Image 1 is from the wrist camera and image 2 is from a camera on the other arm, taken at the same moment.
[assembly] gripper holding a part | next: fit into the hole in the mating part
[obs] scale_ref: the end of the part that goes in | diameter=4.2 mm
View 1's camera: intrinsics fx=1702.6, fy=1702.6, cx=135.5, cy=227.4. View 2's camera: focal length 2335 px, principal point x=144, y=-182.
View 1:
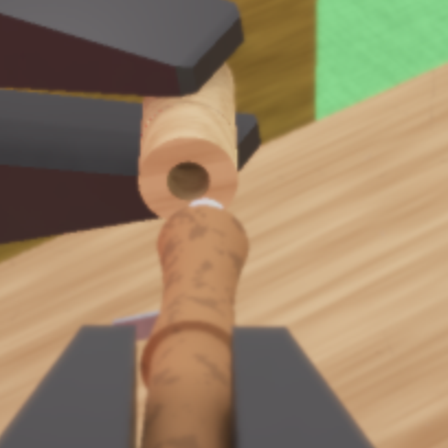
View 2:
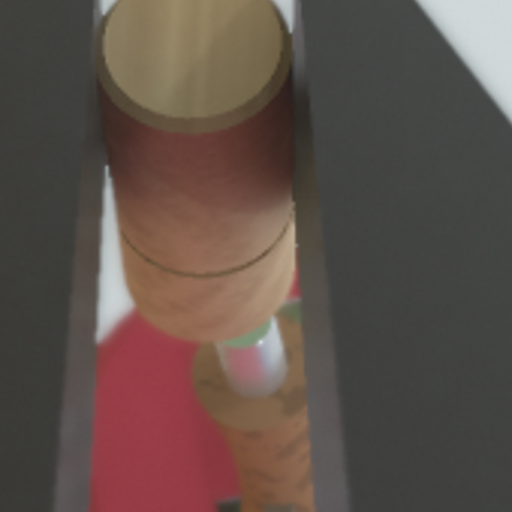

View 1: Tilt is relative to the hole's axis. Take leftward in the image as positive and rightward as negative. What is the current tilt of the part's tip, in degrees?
-2°
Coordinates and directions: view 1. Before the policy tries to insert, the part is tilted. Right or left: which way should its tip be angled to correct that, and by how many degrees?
Left, 2 degrees
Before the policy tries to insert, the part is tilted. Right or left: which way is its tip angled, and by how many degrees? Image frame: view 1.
Right, 2 degrees
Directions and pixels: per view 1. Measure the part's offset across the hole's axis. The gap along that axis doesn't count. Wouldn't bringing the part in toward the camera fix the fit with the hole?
No
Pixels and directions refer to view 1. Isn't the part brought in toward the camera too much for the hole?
Yes
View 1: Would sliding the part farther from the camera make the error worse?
No
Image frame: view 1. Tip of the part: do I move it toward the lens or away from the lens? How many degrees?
Toward the lens, 6°
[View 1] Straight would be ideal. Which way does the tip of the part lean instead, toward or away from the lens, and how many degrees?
Away from the lens, 6°
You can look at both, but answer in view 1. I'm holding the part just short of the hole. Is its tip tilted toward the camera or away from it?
Away from the camera.
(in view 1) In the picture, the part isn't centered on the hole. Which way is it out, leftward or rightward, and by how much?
Rightward, 1.7 mm
